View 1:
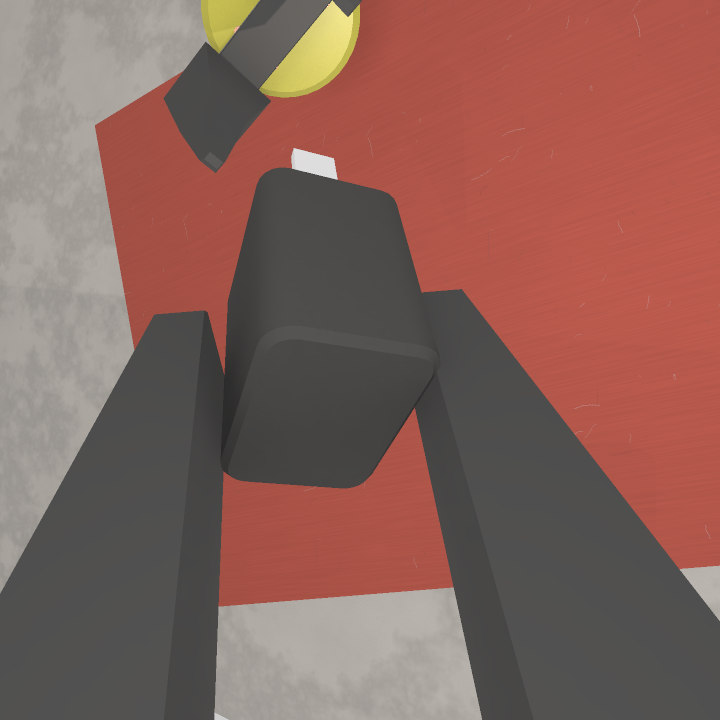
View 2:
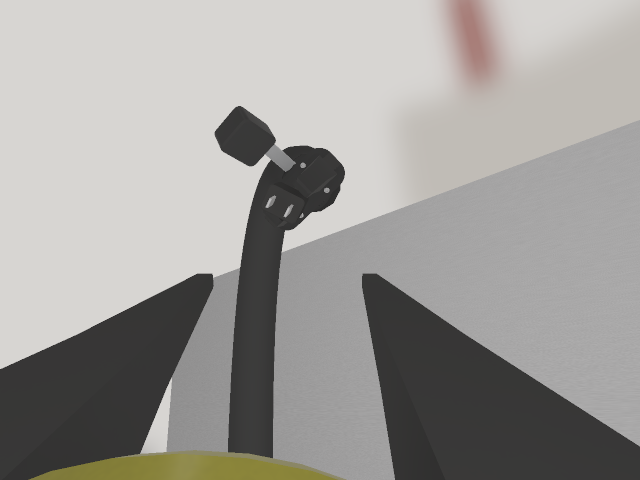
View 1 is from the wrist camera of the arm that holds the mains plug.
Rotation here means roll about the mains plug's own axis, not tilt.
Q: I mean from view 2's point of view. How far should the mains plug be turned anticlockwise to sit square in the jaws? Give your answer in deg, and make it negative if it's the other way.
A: -20
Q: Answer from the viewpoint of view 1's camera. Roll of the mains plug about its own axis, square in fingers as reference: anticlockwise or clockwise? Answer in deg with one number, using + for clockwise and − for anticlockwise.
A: +20
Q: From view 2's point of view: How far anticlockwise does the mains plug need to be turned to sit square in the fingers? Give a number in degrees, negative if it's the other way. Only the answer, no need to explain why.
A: -20
